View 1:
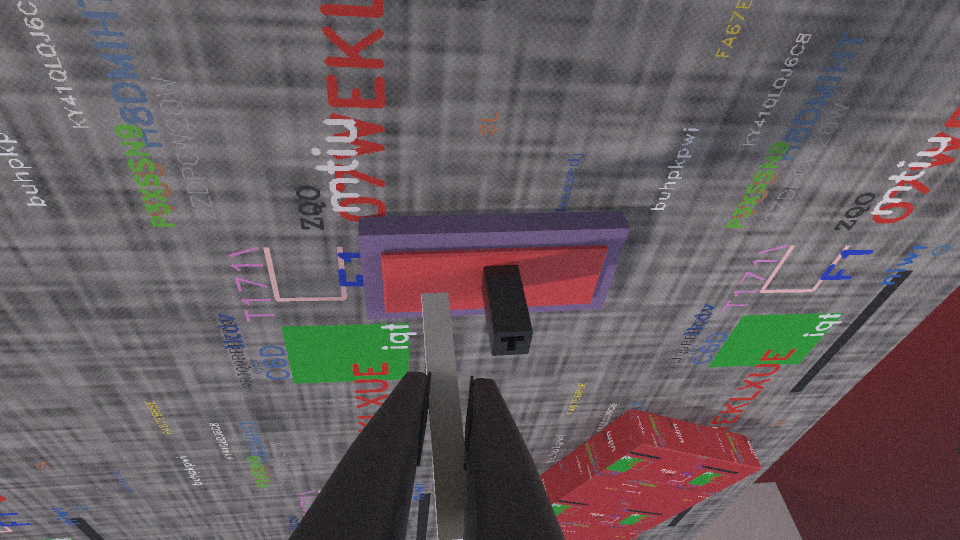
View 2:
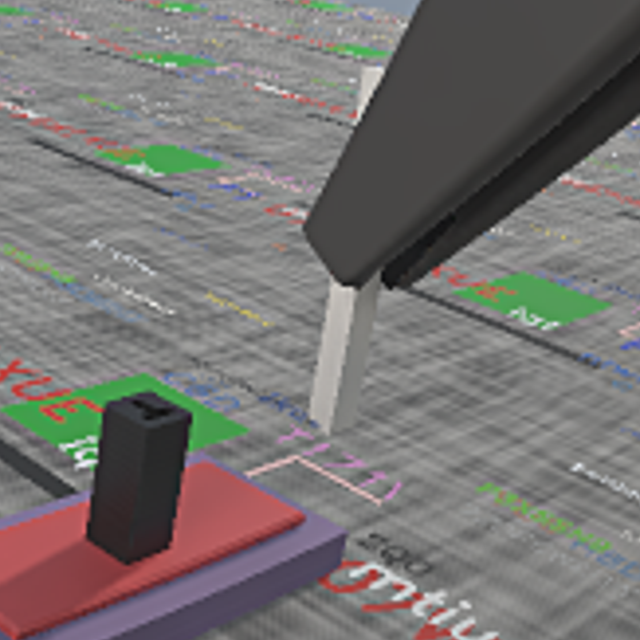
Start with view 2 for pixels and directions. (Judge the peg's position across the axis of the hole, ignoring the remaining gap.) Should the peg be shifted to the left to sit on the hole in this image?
Yes
